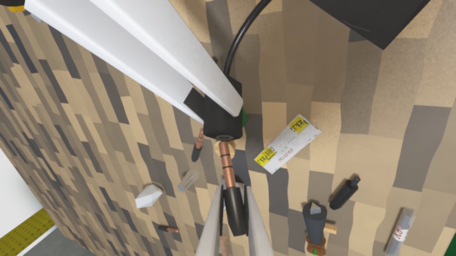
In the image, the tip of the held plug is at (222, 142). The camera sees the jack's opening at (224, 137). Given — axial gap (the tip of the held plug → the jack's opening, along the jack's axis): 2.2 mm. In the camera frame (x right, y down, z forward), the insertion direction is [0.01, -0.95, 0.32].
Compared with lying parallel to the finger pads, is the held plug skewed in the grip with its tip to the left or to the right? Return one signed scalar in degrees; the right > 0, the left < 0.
-11

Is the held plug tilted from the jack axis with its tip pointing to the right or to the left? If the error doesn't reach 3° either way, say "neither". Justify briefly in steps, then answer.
Tip at (222, 142)
50 mm back along its center line: (237, 223)
If it were straight, that would be at (221, 225)
The difference has a component of 15.8 px to the right
At about 1.73 px/mm, that's 15.8 / 1.73 = 9.1 mm
Its back end leans asin(9.1 / 50) = 10° that way, so its tip points to the left
Answer: Left
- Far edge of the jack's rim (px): (224, 139)
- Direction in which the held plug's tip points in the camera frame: [-0.18, -0.93, 0.33]
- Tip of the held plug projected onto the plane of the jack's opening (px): (222, 138)
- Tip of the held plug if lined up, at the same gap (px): (224, 141)
